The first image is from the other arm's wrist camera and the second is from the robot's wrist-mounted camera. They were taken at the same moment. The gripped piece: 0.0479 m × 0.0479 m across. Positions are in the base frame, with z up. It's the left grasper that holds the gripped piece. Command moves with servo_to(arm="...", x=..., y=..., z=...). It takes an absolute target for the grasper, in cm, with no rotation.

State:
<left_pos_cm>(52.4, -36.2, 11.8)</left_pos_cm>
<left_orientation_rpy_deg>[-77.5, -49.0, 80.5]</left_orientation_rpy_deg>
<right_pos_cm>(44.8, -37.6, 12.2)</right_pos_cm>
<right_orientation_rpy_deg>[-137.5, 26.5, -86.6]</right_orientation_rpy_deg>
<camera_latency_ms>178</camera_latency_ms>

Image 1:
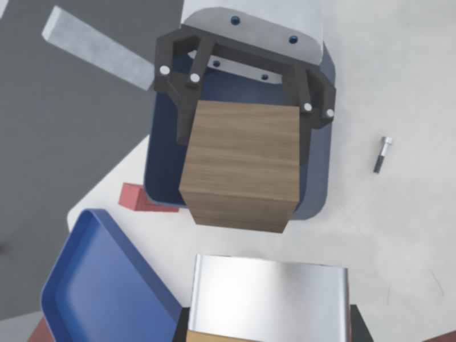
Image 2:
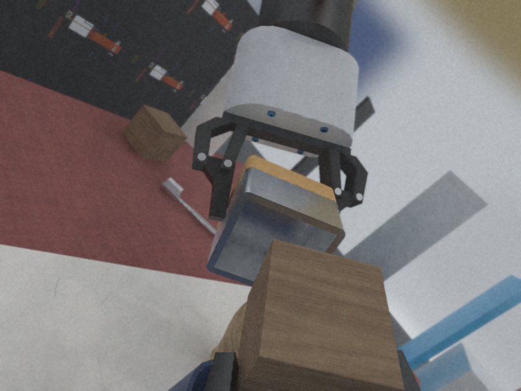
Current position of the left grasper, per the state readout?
(52.4, -36.2, 11.8)

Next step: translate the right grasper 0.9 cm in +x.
servo_to(arm="right", x=45.7, y=-37.6, z=12.2)
